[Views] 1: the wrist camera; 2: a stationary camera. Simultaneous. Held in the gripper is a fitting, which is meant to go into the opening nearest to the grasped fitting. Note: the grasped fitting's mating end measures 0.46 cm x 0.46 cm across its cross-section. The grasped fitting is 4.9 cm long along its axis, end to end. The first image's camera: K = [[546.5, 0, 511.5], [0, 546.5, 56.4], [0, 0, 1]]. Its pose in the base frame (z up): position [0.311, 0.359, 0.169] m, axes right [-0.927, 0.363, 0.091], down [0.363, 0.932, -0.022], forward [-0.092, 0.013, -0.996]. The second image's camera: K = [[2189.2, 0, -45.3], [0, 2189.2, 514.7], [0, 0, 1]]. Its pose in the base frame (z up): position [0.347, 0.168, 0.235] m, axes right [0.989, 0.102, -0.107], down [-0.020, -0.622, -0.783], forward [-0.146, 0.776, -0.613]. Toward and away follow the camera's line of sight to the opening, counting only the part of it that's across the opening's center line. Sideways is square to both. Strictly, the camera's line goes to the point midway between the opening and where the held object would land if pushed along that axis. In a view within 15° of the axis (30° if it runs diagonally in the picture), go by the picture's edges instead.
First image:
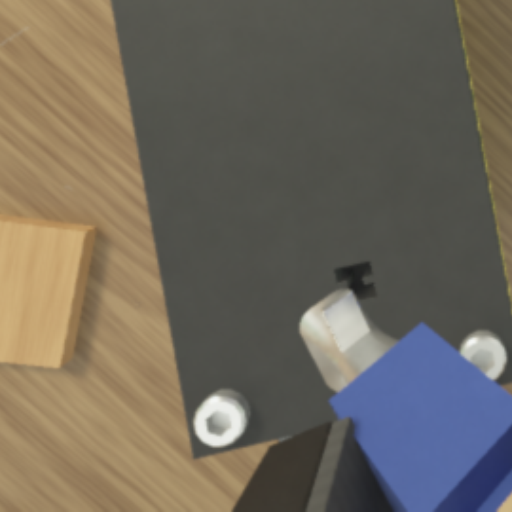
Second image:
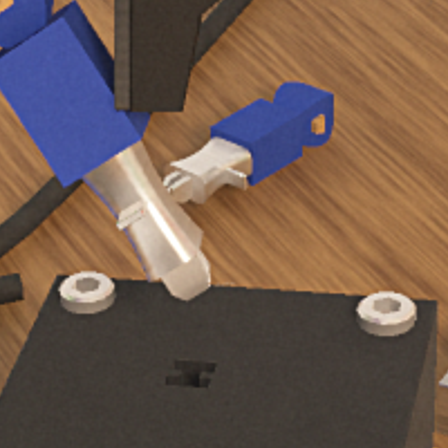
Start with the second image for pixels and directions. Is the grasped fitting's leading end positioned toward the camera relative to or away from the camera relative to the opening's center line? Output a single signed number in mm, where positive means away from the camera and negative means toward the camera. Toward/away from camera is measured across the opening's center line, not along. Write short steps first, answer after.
The second image: tip at [198, 291], opening at [190, 373]
The first image: tip at [325, 321], opening at [355, 283]
Let g be the gap along the axis, d the offset away from the second image's camera, and s the offset to the right in the second image
s ≈ 1.4 mm
In the second image it looks 9.3 mm out along the axis: 0.82 g + 0.57 d = 9.3
In the first image it looks -1.1 mm across the axis (right is positive): 0.77 d - 0.64 s = -1.1
Solving: g = 11.5 mm, d = -0.3 mm
So: -0.3
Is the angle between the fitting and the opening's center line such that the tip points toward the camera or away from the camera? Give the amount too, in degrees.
19° toward
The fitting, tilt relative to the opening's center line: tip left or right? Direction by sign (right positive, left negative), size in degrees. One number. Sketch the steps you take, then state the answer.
Tip at [198, 291]
30 mm back along its center line: [55, 70]
If it were straight, that would be at [187, 52]
The difference has a component of 135.6 px left
At about 9.21 px/mm, that's 135.6 / 9.21 = 14.7 mm
Its back end leans asin(14.7 / 30) = 29° that way, so its tip points right
So: +29
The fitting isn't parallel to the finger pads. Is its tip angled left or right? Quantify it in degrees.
33° right
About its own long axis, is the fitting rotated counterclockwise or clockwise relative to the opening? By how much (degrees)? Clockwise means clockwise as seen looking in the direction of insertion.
13° counterclockwise
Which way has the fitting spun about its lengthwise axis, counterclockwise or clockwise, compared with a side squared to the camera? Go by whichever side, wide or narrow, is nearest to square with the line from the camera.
Clockwise
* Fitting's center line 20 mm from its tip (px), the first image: [403, 409]
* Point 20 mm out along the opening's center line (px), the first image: [319, 354]
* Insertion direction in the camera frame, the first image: [-0.09, 0.02, 1.00]
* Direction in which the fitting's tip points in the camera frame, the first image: [-0.64, -0.04, 0.77]
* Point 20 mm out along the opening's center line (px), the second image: [183, 227]
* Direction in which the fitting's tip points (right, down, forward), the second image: [0.56, 0.80, 0.23]
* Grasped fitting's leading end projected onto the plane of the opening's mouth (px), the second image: [202, 374]
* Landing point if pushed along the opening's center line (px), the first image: [345, 284]
